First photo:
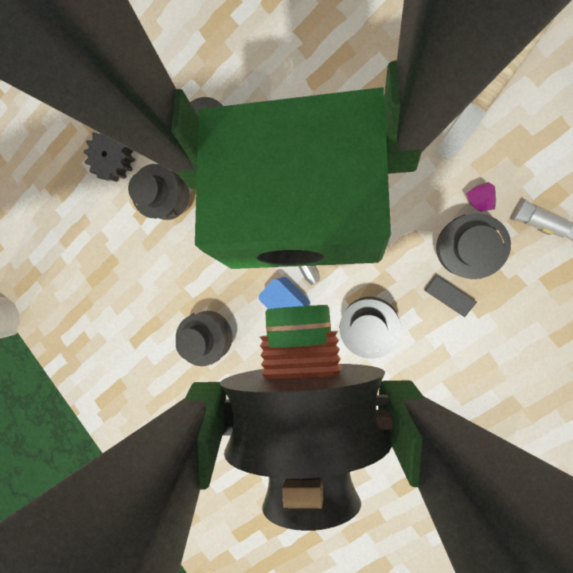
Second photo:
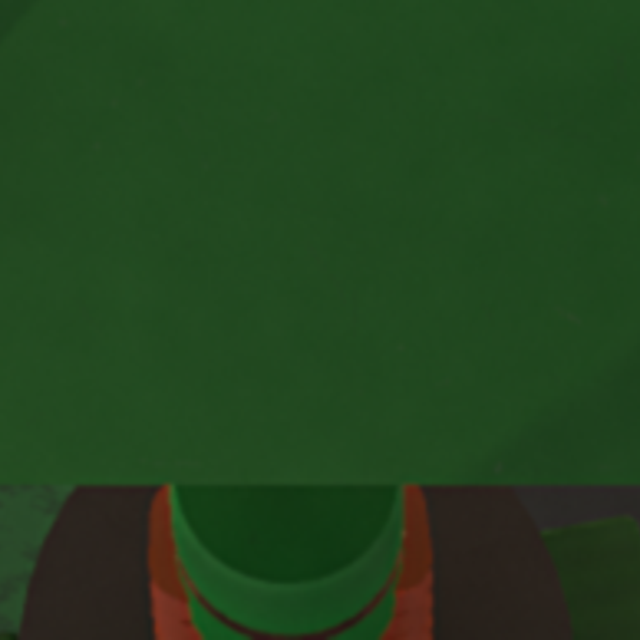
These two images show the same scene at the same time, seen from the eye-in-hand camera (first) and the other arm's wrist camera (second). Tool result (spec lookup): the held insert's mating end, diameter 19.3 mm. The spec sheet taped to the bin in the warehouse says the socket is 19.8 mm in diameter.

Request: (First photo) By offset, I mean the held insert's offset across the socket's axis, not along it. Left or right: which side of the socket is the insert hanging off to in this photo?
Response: right
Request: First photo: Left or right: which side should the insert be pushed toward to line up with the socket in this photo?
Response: left
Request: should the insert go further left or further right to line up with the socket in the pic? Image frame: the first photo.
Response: further left
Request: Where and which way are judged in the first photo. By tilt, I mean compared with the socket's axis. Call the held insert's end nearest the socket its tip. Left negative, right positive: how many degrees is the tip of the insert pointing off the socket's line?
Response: -4°
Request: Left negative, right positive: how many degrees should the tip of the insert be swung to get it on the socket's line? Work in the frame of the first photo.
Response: 4°
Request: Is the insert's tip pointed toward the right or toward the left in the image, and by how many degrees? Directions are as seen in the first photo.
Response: Toward the left, 4°
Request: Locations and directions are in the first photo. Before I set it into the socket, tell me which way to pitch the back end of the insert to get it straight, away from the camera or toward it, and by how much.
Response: Toward the camera by 4°
